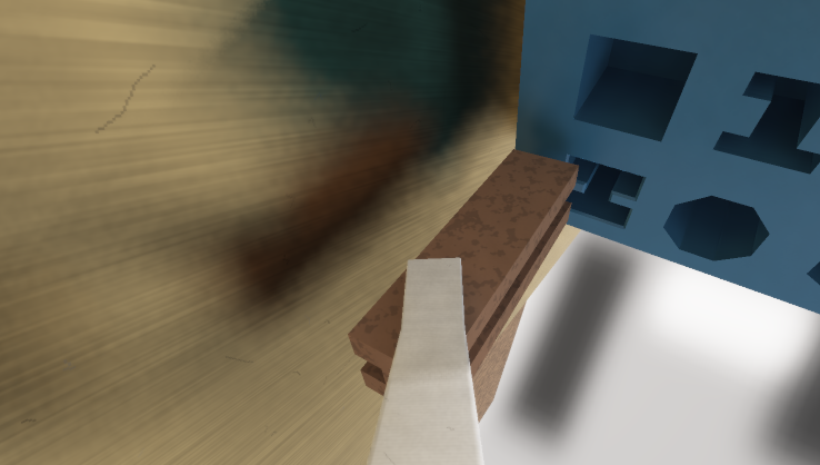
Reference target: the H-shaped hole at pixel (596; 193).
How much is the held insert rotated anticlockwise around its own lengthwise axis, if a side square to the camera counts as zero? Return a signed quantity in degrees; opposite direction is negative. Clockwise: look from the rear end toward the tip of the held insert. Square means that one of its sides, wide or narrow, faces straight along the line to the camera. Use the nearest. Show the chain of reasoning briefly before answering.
Across its tip, its midline runs from (511, 177) to (573, 194)
Square to the camera, that would run from (514, 167) to (568, 204)
So it's rolled about 23° anticlockwise
Final answer: 23
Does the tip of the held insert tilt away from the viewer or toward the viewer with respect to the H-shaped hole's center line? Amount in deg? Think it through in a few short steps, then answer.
Tip at (541, 185)
50 mm back along its center line: (484, 263)
If it were straight, that would be at (483, 278)
The difference has a component of 11.2 px toward the viewer
At about 1.48 px/mm, that's 11.2 / 1.48 = 7.6 mm
Its rear end leans asin(7.6 / 50) = 9° that way, so its tip points away from the viewer
Final answer: Away, 9°
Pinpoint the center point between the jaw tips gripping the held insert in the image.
(438, 313)
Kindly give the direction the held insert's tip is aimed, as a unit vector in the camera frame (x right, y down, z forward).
[0.52, -0.62, 0.59]
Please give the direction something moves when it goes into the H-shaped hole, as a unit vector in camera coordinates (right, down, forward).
[0.51, -0.72, 0.47]
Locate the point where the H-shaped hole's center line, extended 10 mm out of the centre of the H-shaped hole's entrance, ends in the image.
(588, 209)
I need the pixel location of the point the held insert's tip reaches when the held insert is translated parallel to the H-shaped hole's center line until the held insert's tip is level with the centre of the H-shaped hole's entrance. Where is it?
(551, 169)
